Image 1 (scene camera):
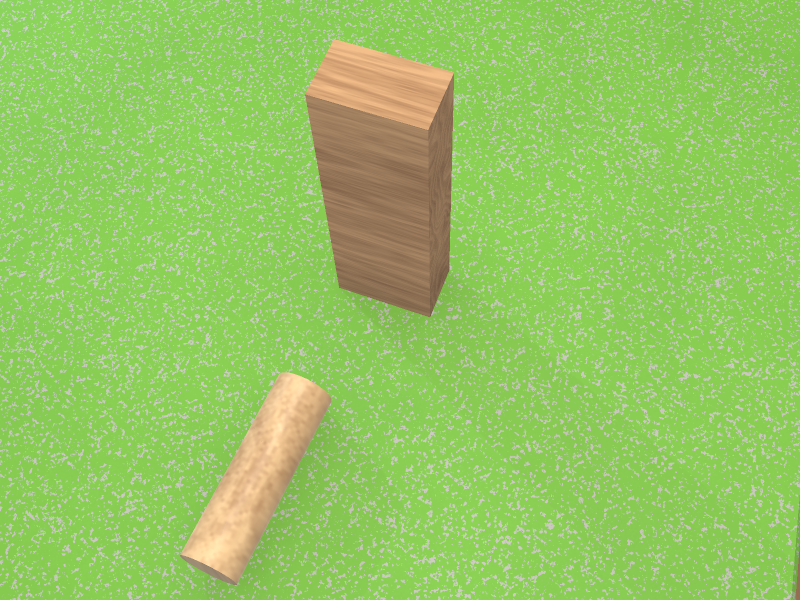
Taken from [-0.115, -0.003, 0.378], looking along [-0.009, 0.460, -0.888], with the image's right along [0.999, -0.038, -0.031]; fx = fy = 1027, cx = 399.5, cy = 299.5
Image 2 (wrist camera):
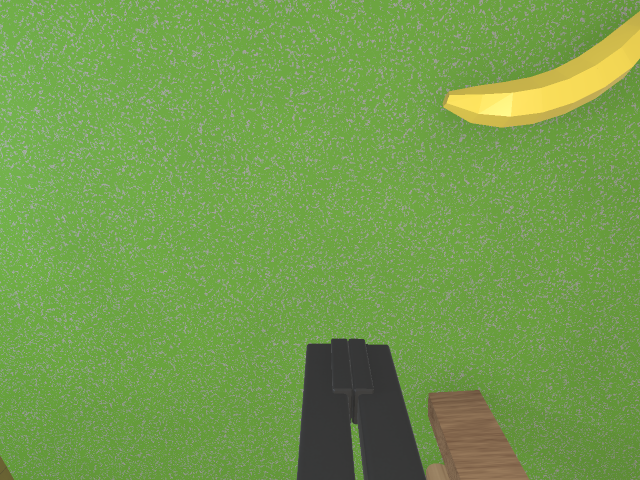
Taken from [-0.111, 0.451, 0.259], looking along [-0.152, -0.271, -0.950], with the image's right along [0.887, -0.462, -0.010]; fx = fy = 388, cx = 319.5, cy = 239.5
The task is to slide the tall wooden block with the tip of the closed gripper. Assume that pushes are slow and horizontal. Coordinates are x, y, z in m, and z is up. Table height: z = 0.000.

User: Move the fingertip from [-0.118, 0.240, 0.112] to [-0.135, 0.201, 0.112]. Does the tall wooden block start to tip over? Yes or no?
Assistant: Yes
